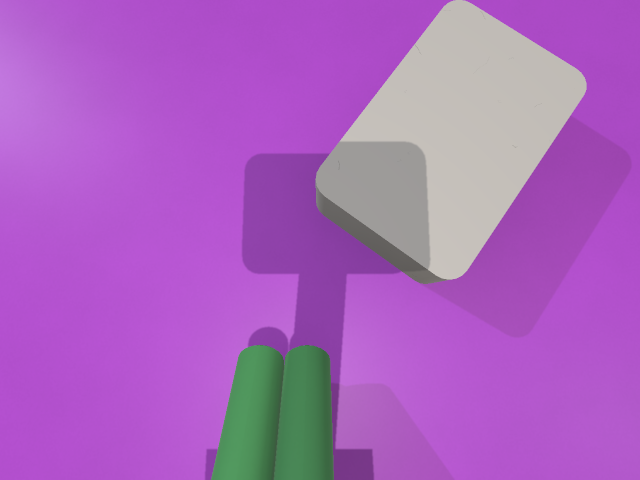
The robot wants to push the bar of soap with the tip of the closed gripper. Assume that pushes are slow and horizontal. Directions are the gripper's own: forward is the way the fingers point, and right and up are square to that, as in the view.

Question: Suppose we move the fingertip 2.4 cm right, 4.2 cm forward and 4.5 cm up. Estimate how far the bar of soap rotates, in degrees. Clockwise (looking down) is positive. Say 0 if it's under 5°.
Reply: 13

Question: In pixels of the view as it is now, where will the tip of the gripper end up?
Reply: (363, 165)

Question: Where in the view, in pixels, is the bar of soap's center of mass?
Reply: (441, 146)
